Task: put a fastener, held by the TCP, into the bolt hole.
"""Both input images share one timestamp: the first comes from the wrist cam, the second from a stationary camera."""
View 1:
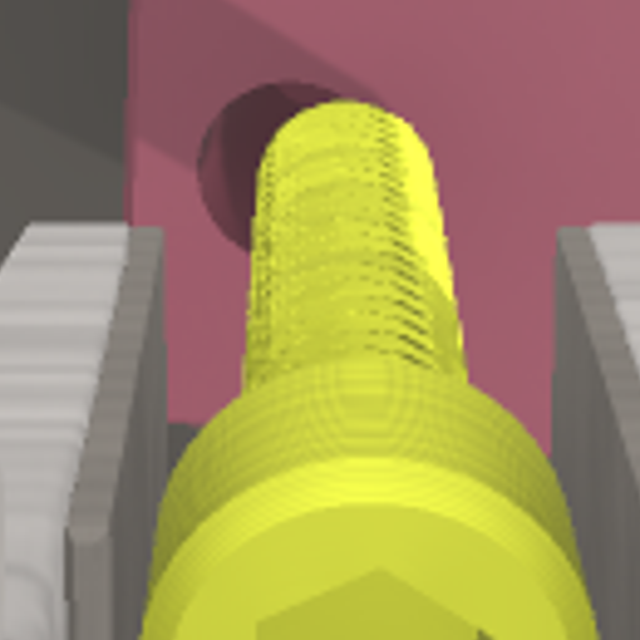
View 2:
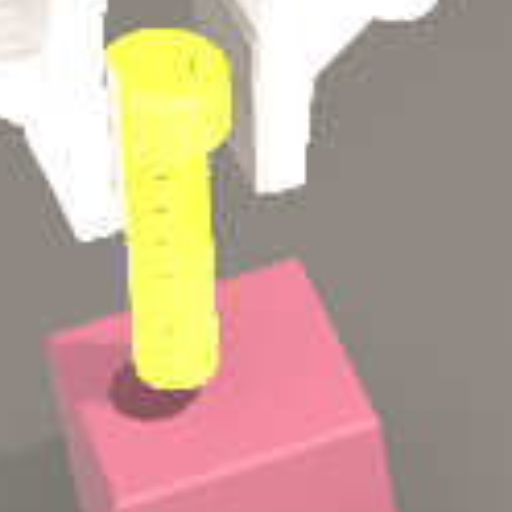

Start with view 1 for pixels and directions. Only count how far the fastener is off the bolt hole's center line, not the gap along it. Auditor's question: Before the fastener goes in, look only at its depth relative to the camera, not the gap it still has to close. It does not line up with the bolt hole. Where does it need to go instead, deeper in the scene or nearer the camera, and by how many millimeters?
Deeper in the scene, 1 mm
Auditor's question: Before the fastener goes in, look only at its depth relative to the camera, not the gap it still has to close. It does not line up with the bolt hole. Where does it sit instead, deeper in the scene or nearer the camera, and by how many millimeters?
Nearer the camera, 1 mm
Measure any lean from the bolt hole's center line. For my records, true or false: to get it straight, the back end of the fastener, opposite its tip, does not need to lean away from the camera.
False
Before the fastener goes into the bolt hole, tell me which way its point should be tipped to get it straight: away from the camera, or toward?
Toward
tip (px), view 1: (345, 181)
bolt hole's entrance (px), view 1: (292, 174)
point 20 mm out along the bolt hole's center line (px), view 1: (254, 304)
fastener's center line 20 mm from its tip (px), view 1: (351, 316)
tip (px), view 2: (176, 363)
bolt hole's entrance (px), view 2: (154, 386)
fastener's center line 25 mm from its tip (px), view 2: (168, 226)
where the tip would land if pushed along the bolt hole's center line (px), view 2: (178, 375)
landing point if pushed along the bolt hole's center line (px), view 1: (347, 168)
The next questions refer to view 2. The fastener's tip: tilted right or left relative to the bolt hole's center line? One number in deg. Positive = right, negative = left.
-6
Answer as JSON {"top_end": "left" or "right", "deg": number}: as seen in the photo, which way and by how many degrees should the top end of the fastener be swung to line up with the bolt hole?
{"top_end": "left", "deg": 6}
